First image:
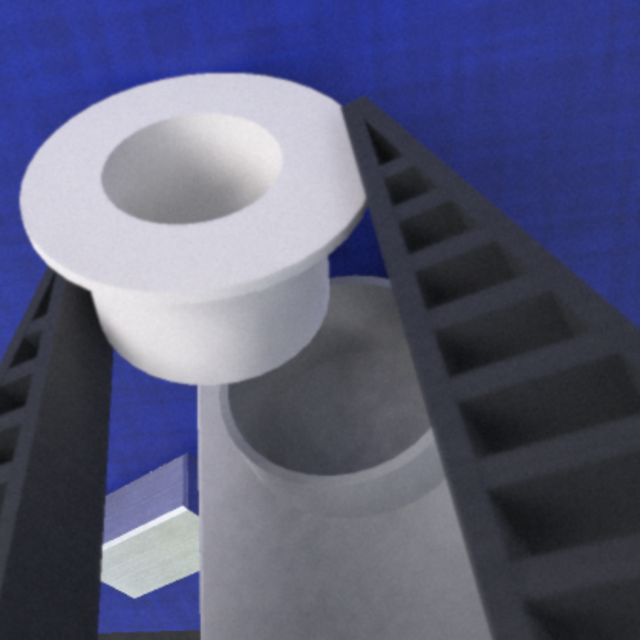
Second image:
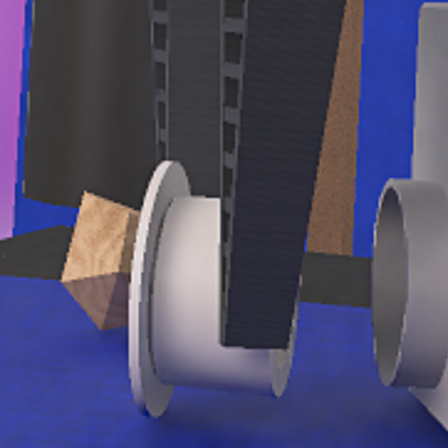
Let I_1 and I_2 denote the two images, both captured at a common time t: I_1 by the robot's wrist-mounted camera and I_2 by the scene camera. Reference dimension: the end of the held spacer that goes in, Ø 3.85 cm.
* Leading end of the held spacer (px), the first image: (210, 290)
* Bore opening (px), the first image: (333, 369)
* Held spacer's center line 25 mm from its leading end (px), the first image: (191, 172)
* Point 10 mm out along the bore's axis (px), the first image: (314, 333)
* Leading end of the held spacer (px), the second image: (285, 300)
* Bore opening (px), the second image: (388, 281)
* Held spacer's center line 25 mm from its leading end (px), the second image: (165, 288)
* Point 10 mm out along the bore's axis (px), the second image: (340, 278)
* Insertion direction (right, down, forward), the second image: [1.00, 0.06, 0.00]
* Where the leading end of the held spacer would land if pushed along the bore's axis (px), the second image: (398, 306)
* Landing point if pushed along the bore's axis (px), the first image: (260, 373)
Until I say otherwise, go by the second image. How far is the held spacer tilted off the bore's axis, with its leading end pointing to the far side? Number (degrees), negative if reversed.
-16
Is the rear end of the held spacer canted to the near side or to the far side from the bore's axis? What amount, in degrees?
Far side, 16°
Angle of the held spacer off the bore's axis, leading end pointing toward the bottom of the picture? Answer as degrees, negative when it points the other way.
2
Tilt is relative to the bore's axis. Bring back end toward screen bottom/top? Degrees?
Toward screen bottom, 2°
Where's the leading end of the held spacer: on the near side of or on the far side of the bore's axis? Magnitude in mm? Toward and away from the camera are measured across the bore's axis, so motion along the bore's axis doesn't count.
Near side, 12.6 mm
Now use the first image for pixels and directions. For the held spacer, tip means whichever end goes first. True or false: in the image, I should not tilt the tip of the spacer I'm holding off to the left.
True
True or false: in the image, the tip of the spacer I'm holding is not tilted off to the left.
False
